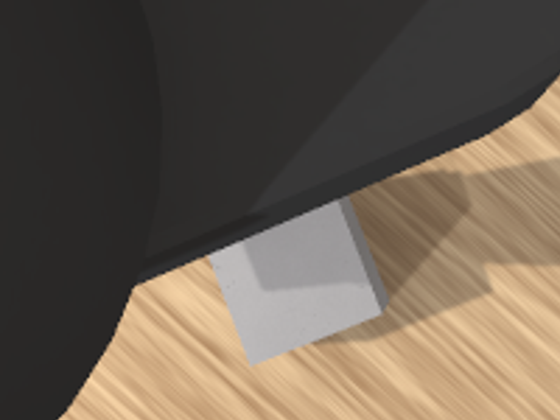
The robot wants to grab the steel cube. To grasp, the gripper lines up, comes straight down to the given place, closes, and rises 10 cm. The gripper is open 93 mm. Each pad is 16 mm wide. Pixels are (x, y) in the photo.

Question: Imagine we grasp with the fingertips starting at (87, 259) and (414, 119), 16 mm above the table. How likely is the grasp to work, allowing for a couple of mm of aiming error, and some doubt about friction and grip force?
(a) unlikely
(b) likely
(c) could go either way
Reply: c
